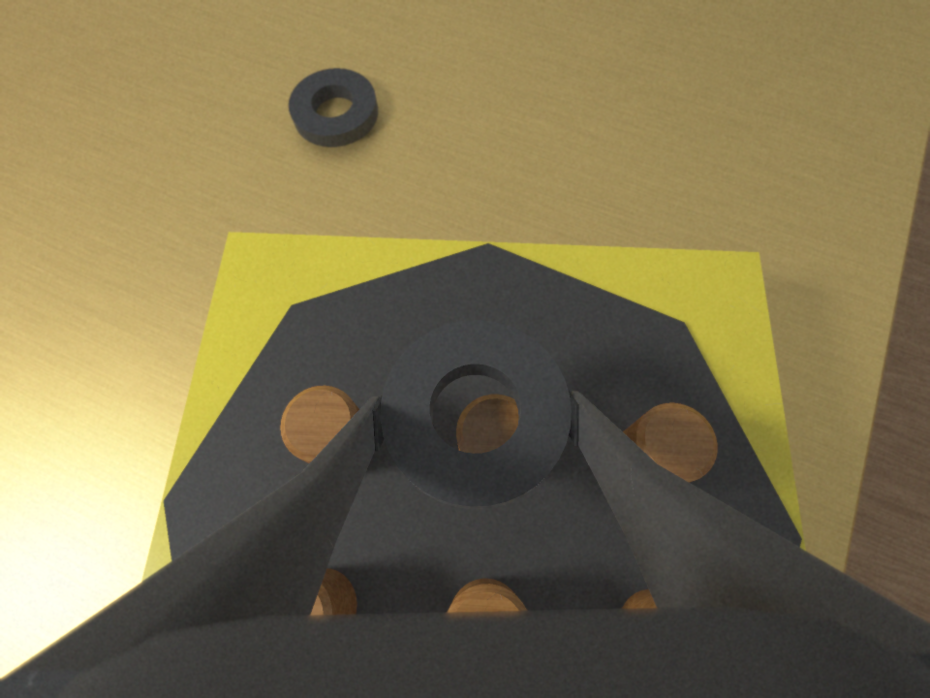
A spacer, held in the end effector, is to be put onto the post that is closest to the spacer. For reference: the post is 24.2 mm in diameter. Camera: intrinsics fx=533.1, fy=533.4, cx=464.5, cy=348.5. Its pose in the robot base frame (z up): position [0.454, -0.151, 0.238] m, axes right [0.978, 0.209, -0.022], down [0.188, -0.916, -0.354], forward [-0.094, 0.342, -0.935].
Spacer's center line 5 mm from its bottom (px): (475, 411)
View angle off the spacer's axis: 14°
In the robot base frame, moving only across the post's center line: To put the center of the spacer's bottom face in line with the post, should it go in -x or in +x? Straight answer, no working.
+x
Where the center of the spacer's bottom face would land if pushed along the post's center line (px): (475, 423)
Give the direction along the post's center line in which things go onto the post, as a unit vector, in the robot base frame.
[0.00, 0.00, -1.00]
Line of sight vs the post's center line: 12°
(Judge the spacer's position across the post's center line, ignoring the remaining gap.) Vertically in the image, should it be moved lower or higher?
Lower
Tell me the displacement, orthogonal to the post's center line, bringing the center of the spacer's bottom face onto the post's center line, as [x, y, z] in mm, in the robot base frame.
[6.4, -0.9, 0.0]
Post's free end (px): (495, 430)
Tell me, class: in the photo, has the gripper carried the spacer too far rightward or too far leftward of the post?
It has carried it too far leftward.
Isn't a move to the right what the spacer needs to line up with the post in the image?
Yes
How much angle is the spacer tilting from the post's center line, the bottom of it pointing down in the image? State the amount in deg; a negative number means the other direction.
0
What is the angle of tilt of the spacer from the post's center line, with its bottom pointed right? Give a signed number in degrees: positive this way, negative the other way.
0
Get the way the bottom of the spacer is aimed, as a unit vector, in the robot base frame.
[0.00, 0.00, -1.00]
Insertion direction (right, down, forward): [0.02, 0.35, 0.93]
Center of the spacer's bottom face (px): (475, 416)
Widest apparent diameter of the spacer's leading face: 179 px
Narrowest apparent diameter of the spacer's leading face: 175 px
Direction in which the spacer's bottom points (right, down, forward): [0.02, 0.35, 0.93]
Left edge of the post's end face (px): (462, 430)
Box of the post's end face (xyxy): [462, 398, 528, 464]
